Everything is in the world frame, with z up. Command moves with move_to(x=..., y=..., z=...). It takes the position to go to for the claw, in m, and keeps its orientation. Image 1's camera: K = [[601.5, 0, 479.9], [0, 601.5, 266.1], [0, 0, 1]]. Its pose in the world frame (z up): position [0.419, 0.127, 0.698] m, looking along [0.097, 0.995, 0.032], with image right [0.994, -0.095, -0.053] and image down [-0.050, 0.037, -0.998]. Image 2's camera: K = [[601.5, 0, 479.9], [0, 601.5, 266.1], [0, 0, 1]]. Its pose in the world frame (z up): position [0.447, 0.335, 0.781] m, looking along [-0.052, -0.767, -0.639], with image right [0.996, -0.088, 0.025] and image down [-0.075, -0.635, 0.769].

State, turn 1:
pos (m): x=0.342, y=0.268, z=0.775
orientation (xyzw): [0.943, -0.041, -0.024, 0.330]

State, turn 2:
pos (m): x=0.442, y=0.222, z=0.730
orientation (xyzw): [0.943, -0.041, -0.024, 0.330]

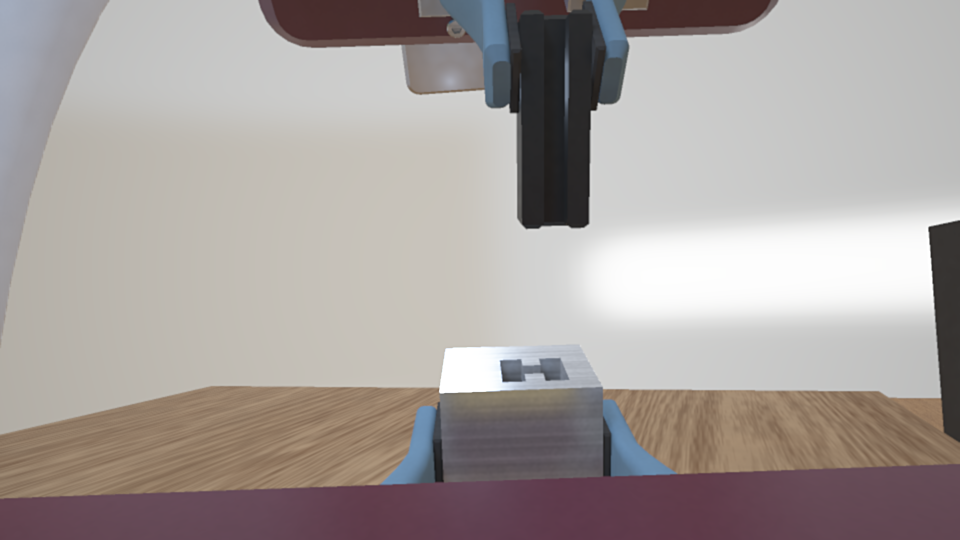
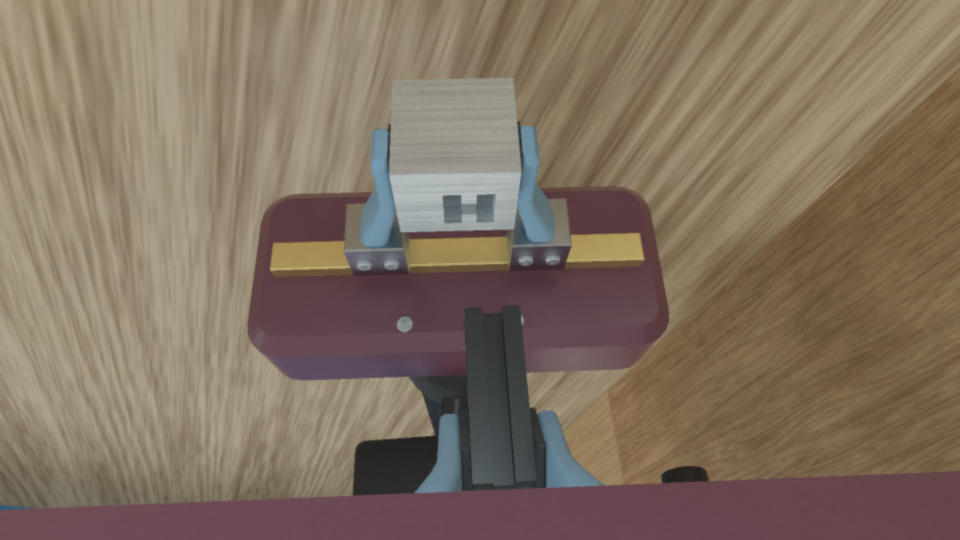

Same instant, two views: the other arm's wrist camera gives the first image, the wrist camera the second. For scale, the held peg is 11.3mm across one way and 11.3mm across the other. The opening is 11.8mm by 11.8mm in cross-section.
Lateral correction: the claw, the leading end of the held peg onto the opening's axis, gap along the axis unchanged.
move_to(x=0.438, y=0.222, z=0.730)

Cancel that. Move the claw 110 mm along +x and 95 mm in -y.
move_to(x=0.552, y=0.127, z=0.730)

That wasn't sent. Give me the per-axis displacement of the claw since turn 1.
x=0.100, y=-0.046, z=-0.045

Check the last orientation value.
[0.943, -0.041, -0.024, 0.330]
